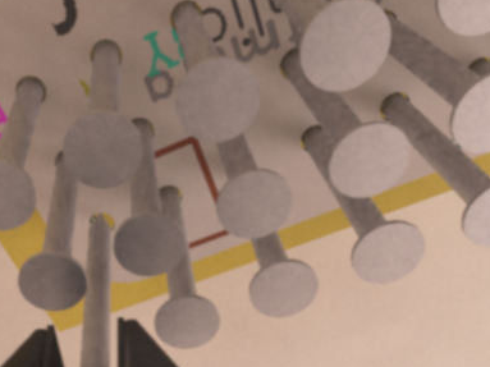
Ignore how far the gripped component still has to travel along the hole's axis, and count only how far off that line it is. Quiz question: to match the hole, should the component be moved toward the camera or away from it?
Away from it
